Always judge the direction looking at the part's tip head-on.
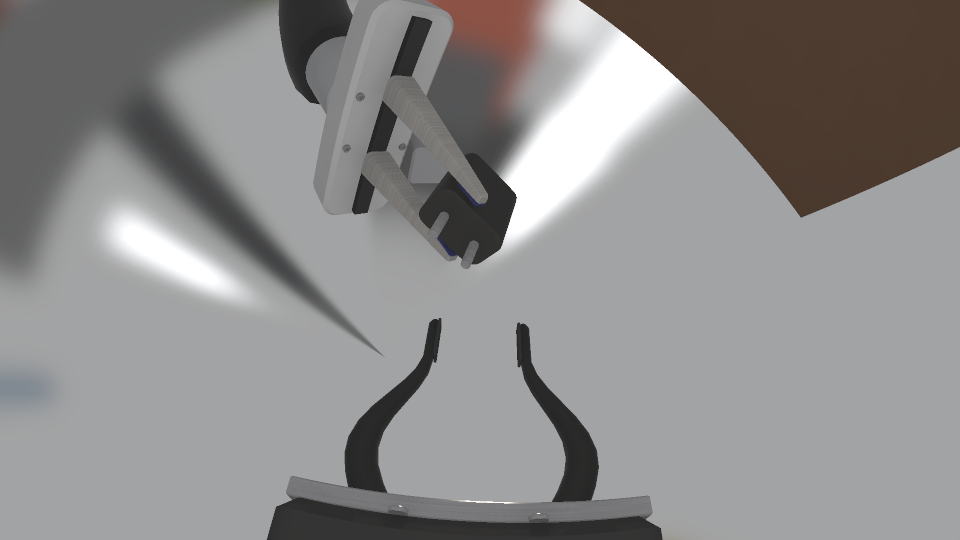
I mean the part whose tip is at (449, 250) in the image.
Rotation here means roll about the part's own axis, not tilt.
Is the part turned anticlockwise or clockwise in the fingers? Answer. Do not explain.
clockwise
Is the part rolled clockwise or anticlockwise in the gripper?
clockwise
